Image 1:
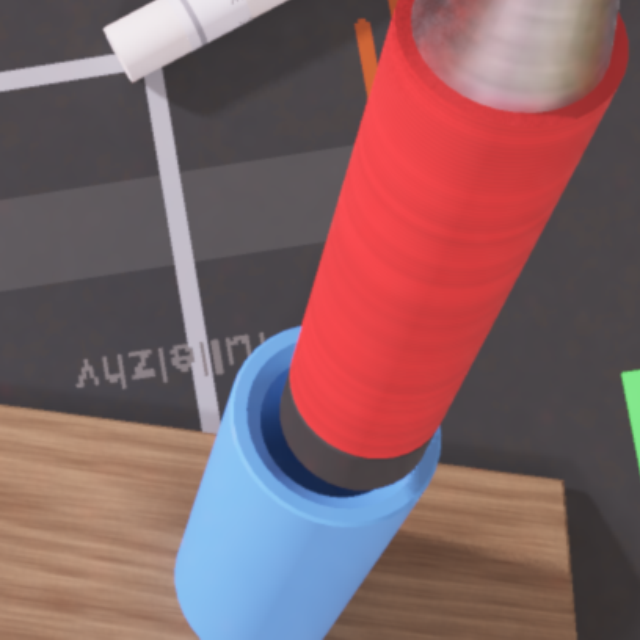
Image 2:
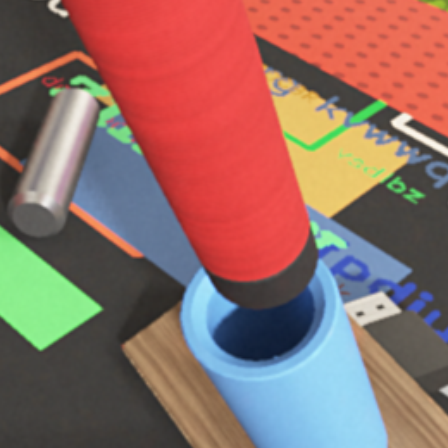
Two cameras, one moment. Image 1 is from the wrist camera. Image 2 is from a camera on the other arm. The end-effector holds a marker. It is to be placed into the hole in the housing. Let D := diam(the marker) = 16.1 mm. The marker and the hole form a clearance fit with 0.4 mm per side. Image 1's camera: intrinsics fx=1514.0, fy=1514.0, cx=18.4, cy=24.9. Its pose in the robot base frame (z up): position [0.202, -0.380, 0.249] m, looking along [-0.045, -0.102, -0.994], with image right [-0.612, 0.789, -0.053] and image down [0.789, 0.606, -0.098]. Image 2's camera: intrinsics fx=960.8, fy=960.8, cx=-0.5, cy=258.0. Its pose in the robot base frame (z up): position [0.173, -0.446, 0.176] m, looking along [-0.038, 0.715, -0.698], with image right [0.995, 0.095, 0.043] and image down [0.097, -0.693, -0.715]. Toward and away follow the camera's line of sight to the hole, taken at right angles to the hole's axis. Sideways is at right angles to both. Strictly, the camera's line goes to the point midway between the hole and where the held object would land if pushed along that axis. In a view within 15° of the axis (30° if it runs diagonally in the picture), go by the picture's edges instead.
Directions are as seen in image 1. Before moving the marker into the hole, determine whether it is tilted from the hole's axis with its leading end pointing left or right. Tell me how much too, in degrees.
Right, 2.1°
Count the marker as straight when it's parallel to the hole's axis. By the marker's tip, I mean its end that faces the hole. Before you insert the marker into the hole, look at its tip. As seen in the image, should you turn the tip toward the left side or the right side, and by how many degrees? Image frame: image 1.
The left side, 2.1 degrees
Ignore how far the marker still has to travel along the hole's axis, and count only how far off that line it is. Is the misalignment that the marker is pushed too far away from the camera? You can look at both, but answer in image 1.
No
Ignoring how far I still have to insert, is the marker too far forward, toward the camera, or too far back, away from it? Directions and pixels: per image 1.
It's too far forward.
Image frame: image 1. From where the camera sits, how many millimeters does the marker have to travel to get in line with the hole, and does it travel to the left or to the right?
1.7 mm, to the left
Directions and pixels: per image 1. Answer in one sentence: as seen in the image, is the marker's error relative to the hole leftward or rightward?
Its error is rightward.
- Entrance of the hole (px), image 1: [335, 420]
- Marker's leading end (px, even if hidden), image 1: [353, 420]
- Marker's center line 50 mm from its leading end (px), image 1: [446, 189]
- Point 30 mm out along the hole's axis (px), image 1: [391, 306]
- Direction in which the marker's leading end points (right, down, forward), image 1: [0.02, 0.59, 0.81]
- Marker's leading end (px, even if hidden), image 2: [262, 262]
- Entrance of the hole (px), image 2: [256, 306]
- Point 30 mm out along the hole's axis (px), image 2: [206, 206]
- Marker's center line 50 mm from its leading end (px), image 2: [174, 49]
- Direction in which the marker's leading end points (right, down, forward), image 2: [0.40, 0.45, 0.80]
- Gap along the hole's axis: 9.5 mm
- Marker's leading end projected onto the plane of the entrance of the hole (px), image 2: [275, 291]
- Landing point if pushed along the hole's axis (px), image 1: [336, 452]
